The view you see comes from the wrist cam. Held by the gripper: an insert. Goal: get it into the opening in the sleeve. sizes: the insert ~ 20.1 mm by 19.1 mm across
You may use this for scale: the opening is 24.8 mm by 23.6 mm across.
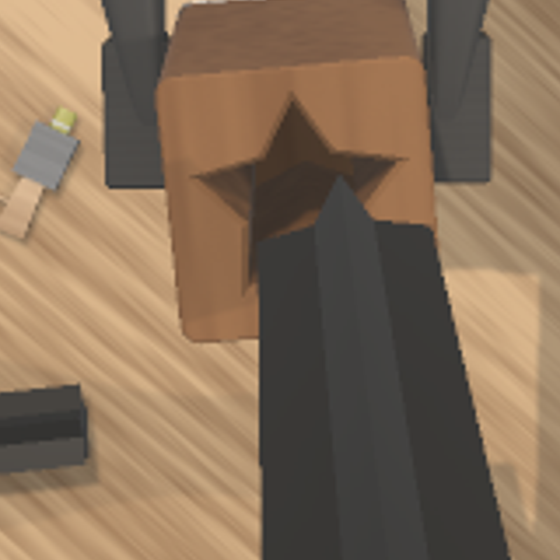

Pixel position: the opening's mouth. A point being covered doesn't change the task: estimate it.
[301, 202]
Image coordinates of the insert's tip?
[347, 260]
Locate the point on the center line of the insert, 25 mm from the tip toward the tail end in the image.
[357, 347]
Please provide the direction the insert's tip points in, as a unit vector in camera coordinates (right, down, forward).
[-0.07, -0.28, 0.96]
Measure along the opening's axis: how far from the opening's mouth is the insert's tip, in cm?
1.92 cm
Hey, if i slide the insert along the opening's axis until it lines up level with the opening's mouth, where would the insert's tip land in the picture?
[343, 212]
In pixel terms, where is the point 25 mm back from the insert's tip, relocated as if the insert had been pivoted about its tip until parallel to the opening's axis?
[352, 333]
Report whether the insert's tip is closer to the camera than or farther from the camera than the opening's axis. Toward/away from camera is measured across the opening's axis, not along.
farther
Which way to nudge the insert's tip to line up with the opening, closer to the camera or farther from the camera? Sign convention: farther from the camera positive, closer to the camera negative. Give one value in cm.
-0.15
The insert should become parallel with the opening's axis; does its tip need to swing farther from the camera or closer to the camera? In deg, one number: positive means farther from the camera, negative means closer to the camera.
+4
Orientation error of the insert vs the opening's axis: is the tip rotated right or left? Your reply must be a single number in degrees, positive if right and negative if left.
-1
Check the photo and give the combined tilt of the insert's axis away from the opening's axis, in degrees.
4
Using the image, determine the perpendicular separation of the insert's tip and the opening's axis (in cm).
0.54
